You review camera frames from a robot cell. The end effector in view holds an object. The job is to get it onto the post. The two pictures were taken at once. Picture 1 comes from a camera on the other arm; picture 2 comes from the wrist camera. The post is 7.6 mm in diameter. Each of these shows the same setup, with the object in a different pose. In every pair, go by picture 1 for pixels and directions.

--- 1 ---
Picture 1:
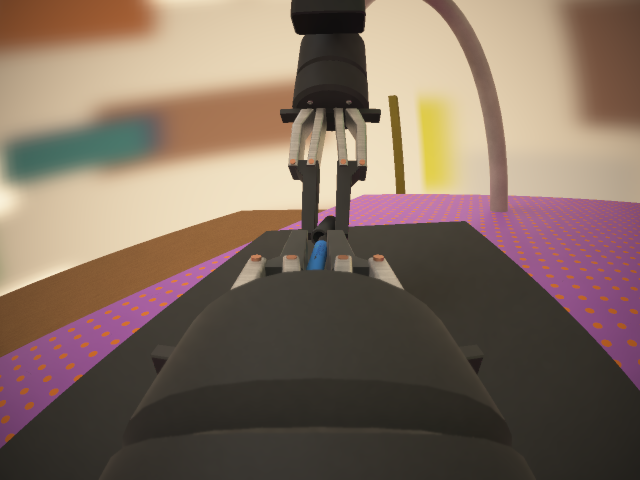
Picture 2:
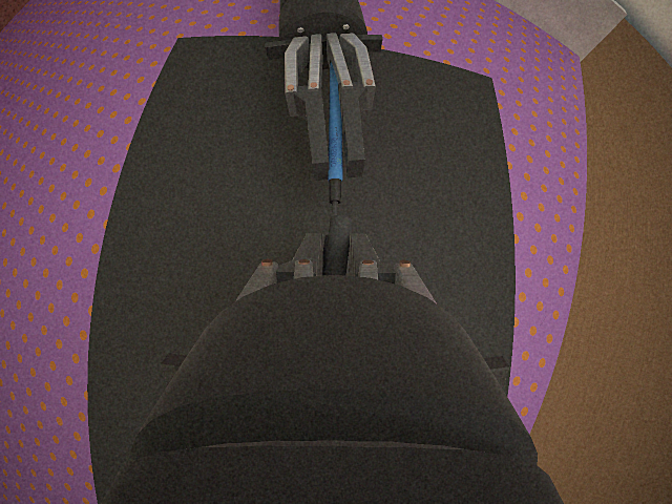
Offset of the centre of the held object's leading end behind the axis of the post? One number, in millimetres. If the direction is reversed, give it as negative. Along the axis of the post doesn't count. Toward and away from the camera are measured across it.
2.0
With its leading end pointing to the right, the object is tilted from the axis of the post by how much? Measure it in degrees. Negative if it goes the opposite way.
-6

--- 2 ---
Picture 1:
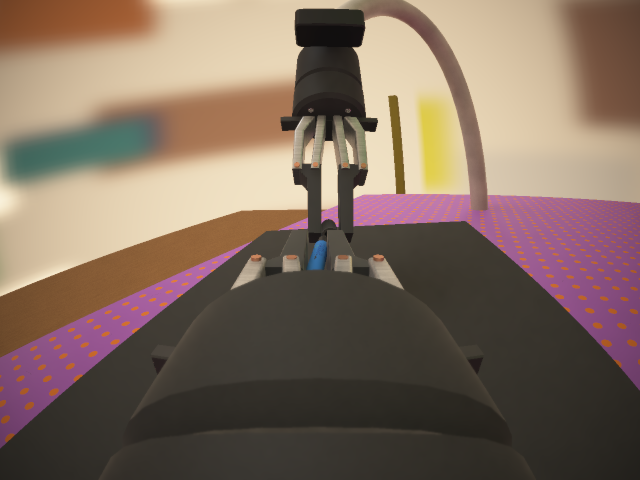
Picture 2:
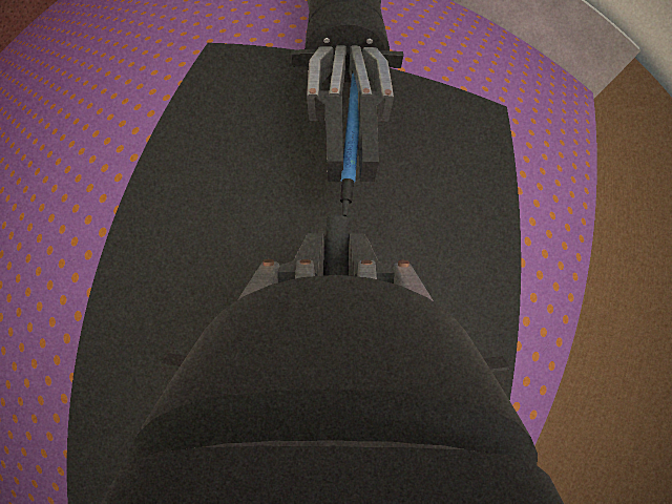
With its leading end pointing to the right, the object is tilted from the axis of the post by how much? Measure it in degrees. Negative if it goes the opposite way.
4

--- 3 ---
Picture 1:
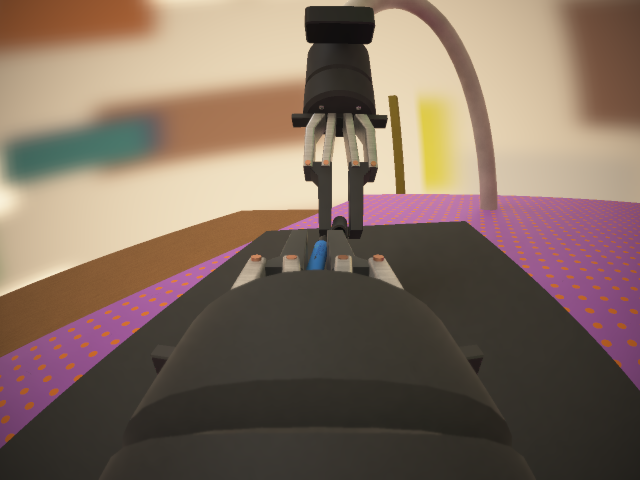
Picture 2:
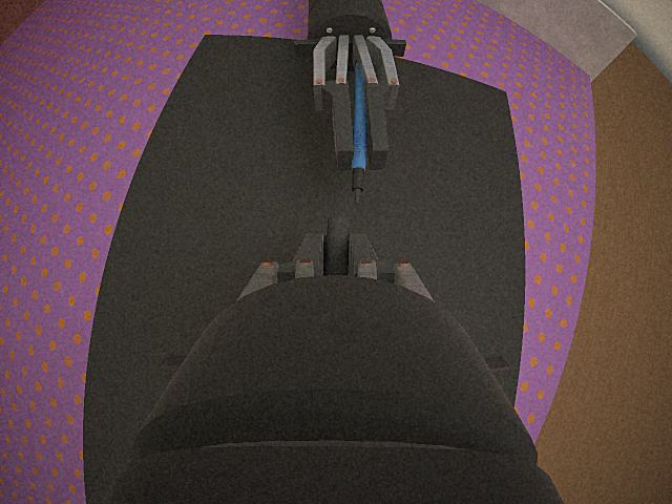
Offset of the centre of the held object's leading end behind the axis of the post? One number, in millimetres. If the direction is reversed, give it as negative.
-2.1
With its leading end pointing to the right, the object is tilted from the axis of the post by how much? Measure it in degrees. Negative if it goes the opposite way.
0

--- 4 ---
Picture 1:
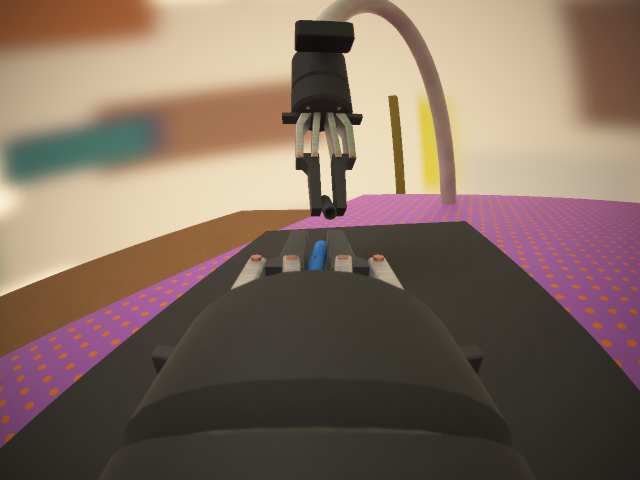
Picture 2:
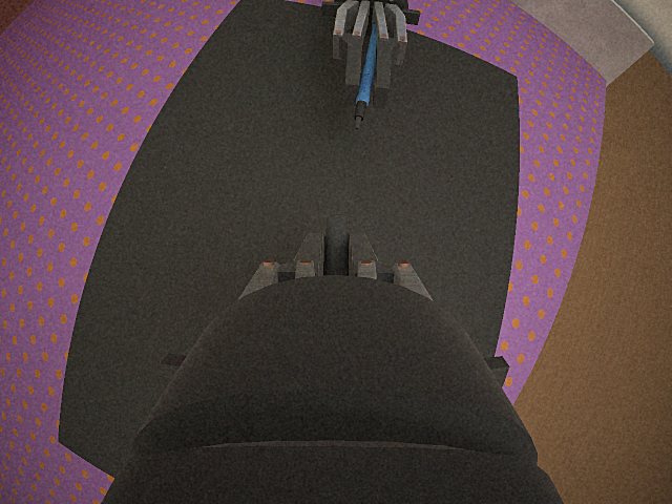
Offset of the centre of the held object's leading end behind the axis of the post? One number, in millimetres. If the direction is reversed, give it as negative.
-3.3
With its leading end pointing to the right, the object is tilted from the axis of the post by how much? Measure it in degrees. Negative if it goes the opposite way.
12

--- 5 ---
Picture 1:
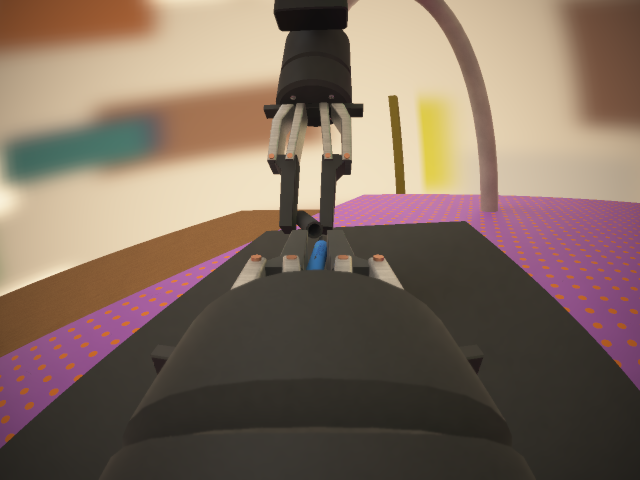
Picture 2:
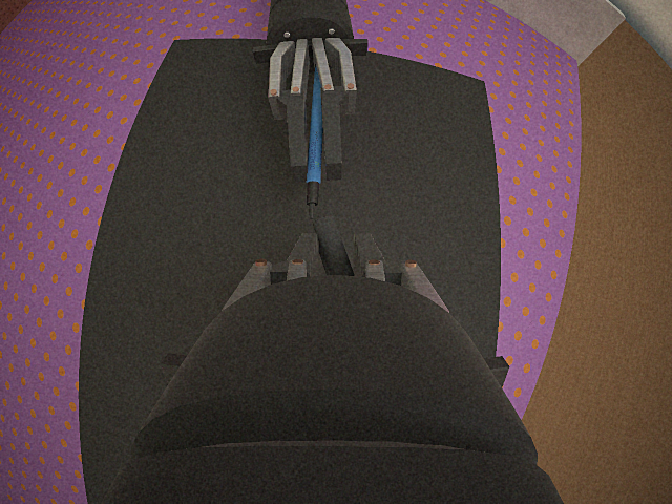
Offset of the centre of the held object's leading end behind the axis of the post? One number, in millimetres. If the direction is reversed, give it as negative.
-1.8
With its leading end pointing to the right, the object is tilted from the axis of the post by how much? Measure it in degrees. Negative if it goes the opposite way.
19

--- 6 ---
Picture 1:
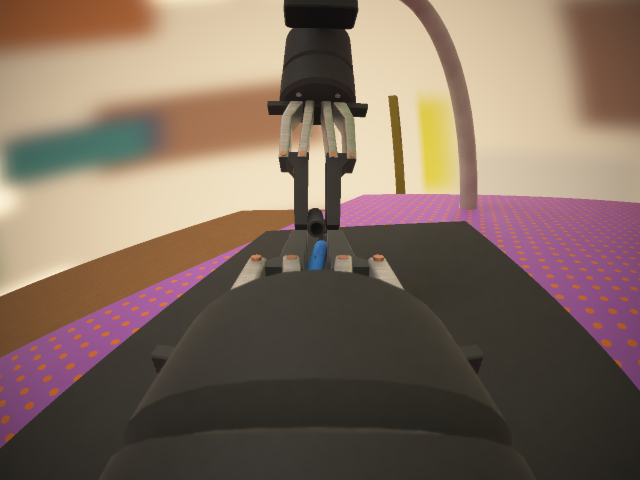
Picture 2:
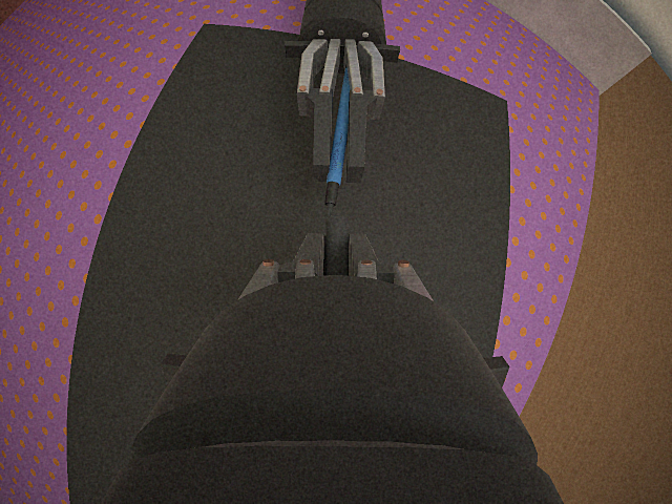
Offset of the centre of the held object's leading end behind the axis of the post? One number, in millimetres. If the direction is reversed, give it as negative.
-3.4
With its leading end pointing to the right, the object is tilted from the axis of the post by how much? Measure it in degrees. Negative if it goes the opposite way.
7
